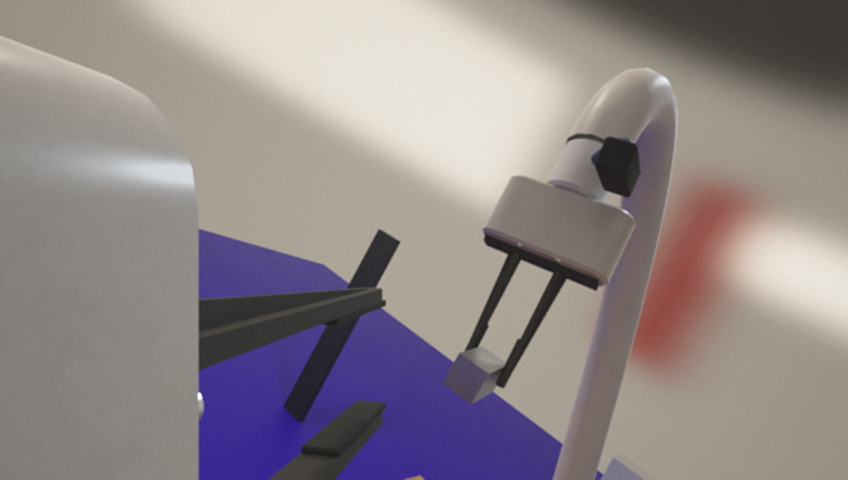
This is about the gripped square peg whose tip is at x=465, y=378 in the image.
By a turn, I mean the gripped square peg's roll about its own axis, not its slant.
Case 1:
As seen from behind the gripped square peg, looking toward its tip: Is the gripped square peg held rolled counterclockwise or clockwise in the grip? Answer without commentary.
counterclockwise
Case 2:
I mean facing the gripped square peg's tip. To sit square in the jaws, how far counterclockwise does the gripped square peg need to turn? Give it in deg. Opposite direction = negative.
7.6
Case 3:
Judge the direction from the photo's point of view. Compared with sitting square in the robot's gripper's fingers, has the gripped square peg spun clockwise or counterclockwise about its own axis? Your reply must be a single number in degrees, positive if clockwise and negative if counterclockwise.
7.6
